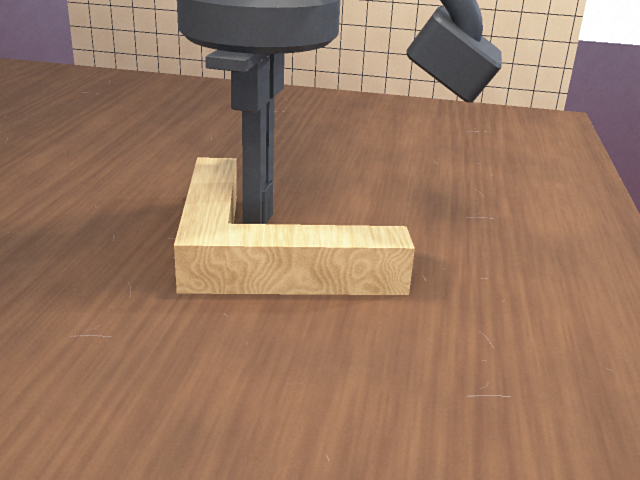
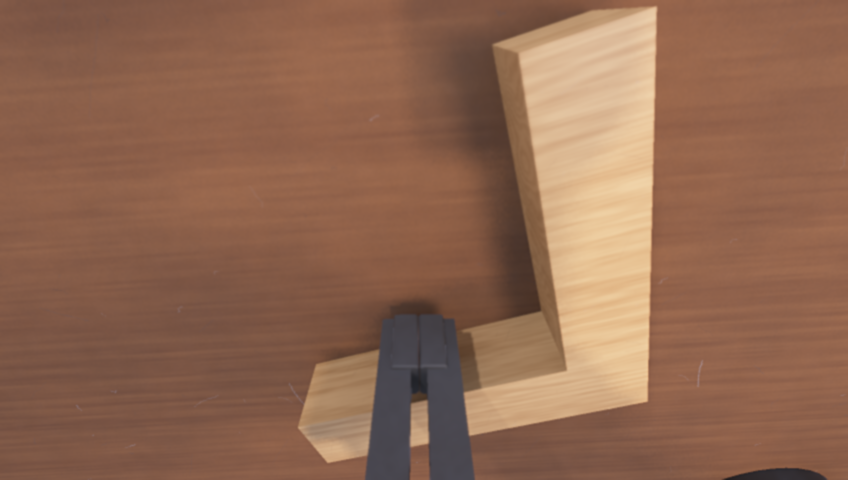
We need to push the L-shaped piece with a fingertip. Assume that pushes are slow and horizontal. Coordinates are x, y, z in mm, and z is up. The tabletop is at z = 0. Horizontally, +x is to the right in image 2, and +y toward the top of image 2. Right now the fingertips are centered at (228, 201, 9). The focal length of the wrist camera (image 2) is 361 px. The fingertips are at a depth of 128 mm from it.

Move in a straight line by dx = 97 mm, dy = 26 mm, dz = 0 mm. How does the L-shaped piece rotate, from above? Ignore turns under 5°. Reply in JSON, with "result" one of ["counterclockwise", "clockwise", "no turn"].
{"result": "no turn"}

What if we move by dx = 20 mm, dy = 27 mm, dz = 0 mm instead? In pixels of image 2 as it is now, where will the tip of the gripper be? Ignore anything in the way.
(481, 266)

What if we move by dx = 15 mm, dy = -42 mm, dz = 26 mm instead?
(463, 469)
